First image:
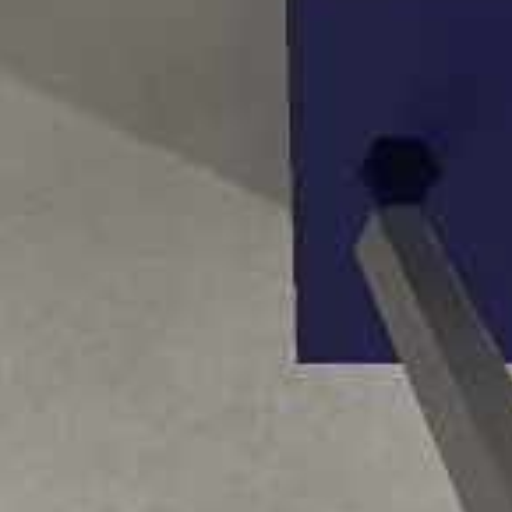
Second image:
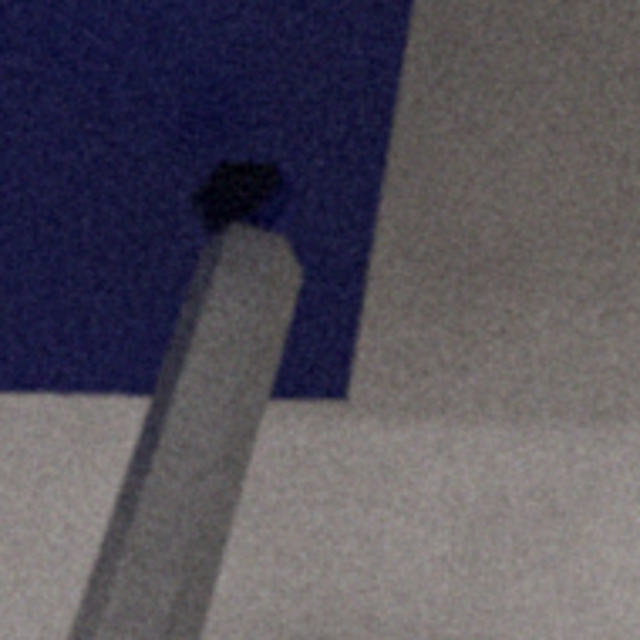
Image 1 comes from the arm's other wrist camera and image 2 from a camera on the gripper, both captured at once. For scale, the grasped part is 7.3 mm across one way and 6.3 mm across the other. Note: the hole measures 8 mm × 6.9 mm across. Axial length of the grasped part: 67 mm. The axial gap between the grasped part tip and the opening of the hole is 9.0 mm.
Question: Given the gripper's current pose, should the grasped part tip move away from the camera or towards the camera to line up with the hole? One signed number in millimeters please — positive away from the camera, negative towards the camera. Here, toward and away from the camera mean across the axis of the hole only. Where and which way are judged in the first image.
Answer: -1.3
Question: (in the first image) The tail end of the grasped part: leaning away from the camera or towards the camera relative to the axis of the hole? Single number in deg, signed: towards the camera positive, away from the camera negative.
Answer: 12
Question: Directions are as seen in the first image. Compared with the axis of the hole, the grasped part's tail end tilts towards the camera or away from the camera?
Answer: Towards
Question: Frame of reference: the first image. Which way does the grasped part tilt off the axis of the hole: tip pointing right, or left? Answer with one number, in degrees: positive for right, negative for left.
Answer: -17
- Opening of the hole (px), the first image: (399,174)
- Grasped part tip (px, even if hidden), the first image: (393,240)
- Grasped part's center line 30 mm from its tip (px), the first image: (475,408)
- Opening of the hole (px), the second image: (244,203)
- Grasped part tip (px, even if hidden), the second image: (253,258)
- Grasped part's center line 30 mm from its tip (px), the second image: (150,588)
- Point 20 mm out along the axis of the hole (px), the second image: (287,377)
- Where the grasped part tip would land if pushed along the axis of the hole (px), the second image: (236,186)
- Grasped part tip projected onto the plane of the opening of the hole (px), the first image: (407,189)
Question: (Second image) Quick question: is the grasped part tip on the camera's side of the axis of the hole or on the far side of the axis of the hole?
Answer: Camera's side
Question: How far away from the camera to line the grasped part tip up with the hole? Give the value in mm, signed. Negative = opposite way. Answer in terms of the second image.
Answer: 1.8
